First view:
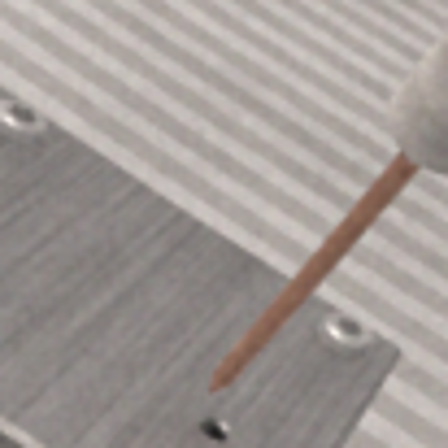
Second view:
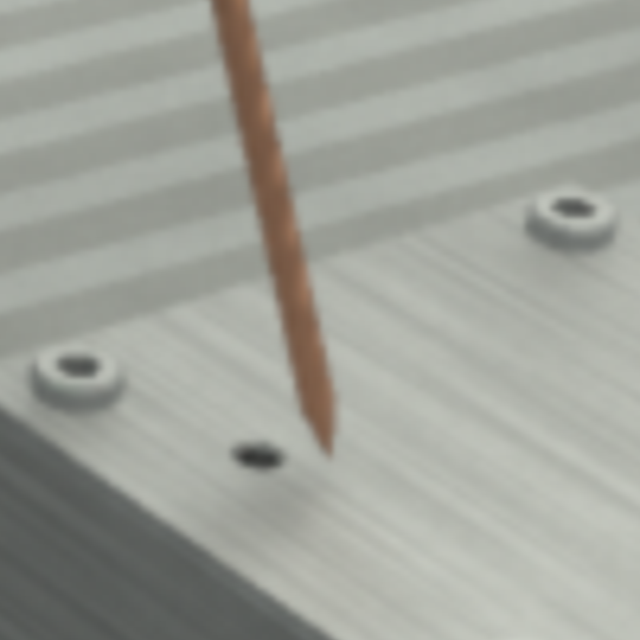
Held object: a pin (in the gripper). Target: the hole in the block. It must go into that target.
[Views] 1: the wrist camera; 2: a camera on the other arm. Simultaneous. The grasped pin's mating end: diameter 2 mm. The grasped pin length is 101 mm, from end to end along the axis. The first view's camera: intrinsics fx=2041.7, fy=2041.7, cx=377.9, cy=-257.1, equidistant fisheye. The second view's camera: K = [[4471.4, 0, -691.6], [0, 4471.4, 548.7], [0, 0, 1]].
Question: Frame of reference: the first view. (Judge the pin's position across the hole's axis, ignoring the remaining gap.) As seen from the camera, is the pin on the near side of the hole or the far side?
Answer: far
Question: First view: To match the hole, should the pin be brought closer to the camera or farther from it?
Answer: Closer
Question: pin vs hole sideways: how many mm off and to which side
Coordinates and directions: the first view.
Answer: 2.0 mm, left
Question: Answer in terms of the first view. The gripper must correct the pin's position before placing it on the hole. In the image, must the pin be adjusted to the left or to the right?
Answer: To the right
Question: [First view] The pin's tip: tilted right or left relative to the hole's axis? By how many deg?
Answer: 7 degrees left
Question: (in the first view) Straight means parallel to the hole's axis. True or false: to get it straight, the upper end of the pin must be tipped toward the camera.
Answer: False
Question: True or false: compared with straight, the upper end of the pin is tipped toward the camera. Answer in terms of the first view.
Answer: True
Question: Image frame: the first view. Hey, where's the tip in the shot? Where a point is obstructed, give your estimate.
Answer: (209, 392)
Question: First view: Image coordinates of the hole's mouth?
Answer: (215, 429)
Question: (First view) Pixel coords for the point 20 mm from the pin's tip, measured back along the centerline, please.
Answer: (313, 273)
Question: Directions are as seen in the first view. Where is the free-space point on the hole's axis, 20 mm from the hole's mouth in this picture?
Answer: (321, 252)
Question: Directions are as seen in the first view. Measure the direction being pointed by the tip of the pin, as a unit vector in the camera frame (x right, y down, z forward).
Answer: [-0.47, 0.69, 0.55]
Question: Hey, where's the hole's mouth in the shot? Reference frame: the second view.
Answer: (258, 455)
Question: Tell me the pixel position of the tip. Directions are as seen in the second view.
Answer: (329, 457)
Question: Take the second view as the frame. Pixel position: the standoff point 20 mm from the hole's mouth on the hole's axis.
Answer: (301, 129)
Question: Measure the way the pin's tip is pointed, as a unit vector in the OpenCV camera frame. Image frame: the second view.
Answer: [0.28, 0.90, 0.33]
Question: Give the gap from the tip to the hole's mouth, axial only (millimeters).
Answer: 0.8
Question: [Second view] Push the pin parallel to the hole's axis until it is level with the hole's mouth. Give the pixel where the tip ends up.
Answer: (328, 469)
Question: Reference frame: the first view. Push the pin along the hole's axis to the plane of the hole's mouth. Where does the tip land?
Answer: (205, 399)
